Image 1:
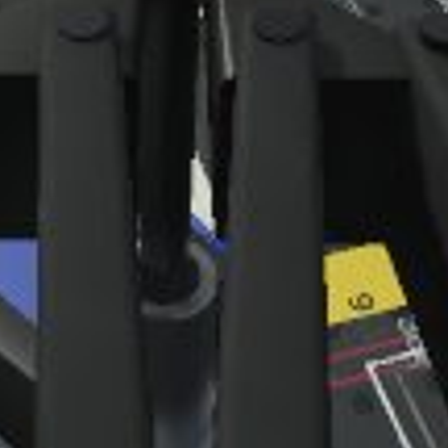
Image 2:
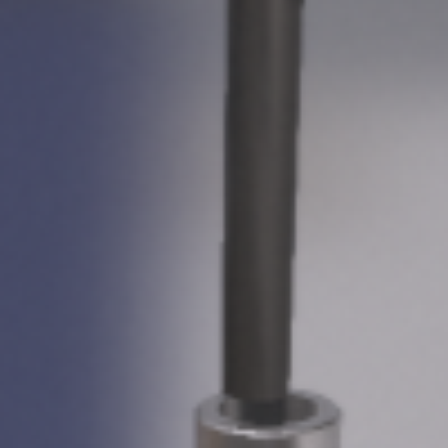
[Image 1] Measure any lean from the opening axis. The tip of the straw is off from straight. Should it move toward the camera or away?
toward

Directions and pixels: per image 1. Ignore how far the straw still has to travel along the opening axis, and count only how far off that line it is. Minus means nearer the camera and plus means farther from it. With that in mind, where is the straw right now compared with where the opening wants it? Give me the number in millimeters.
+2 mm

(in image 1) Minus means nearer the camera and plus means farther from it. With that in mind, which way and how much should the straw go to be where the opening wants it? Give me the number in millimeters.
-2 mm
